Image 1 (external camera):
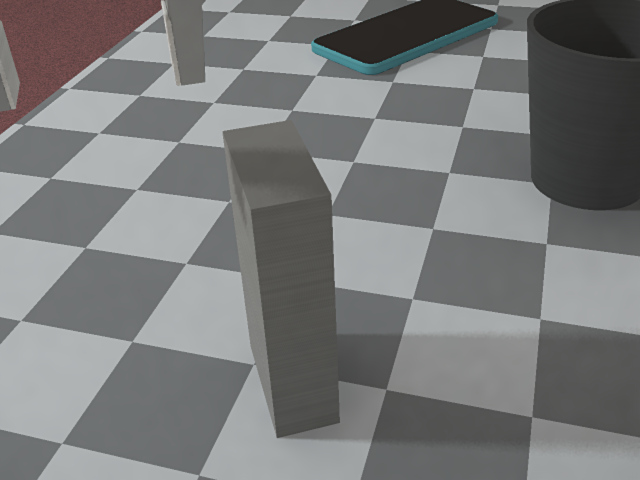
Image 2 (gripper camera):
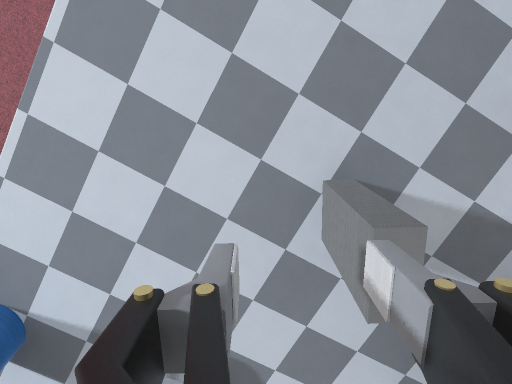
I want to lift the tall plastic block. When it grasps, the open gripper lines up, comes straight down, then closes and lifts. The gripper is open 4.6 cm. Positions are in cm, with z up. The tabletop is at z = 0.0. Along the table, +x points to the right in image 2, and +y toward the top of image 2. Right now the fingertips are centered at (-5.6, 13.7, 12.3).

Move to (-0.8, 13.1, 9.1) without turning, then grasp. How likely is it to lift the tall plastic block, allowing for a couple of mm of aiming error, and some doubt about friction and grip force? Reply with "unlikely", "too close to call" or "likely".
likely

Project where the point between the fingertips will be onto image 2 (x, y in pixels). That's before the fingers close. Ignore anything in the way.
(392, 242)

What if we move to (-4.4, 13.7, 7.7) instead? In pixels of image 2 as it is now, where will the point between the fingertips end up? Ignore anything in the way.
(311, 220)

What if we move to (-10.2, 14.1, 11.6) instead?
(180, 244)

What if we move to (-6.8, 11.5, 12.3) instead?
(270, 315)

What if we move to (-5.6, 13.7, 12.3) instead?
(302, 265)

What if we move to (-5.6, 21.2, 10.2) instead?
(300, 53)

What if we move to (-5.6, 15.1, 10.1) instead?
(294, 207)

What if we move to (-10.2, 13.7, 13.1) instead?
(169, 277)

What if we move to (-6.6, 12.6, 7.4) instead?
(267, 238)
